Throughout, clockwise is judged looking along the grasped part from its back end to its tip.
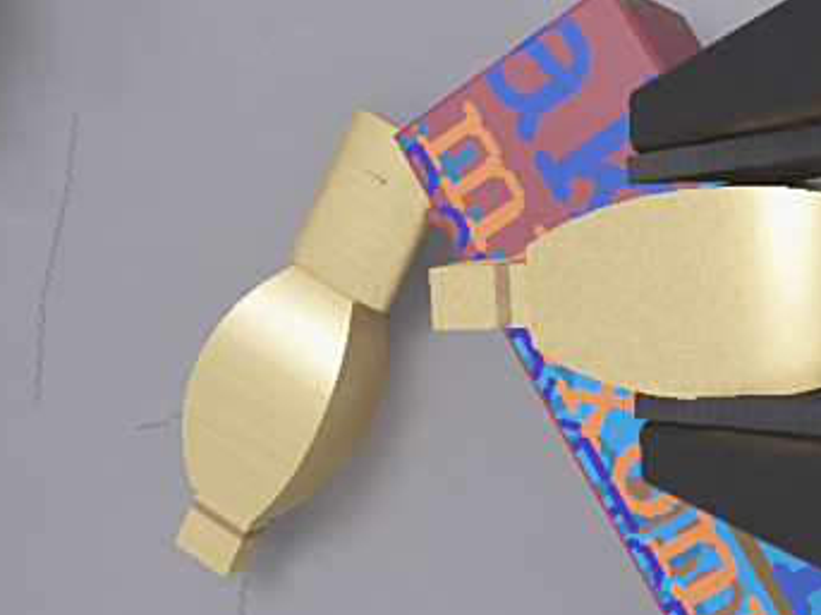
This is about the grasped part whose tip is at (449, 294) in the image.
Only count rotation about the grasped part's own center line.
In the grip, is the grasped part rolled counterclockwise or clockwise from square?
counterclockwise
